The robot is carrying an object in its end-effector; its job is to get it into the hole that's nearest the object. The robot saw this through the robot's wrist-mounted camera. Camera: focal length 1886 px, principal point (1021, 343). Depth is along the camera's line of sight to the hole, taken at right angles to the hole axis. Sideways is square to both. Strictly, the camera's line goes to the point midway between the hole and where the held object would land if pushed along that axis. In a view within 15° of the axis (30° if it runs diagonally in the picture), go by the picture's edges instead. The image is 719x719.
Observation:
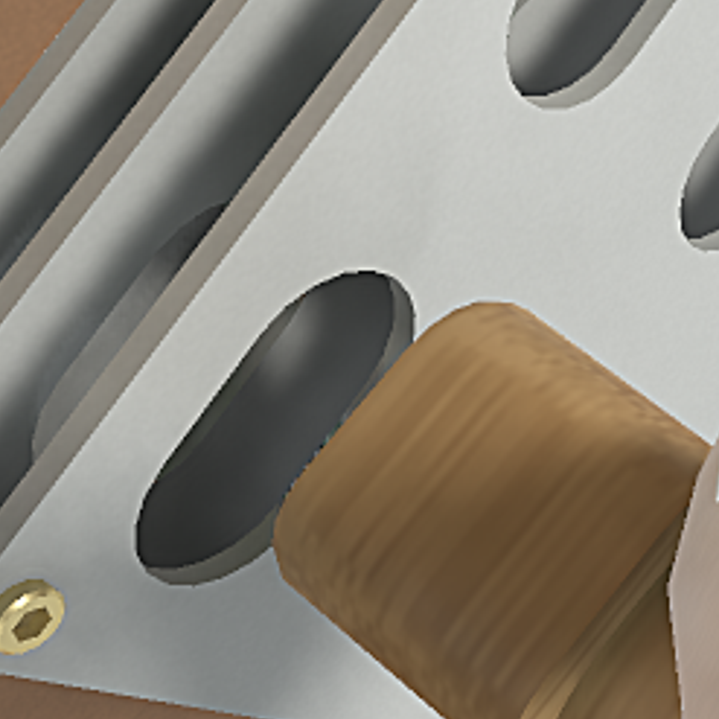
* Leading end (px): (403, 439)
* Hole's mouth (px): (282, 428)
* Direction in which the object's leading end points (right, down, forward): [-0.78, -0.52, 0.35]
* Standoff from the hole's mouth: 13.6 mm
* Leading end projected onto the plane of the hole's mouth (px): (295, 358)
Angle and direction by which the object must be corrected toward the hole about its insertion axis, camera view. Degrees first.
5° counterclockwise
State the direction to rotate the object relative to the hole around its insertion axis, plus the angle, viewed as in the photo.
counterclockwise, 5°
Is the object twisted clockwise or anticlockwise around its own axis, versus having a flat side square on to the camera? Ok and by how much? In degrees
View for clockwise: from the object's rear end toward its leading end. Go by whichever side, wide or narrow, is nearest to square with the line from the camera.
3° anticlockwise
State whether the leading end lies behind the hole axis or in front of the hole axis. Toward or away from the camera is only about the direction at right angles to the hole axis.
In front
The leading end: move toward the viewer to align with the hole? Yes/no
No
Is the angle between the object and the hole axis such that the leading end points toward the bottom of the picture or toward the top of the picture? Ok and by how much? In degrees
2° up
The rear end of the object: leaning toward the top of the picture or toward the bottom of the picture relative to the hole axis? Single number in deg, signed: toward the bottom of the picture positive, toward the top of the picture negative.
2
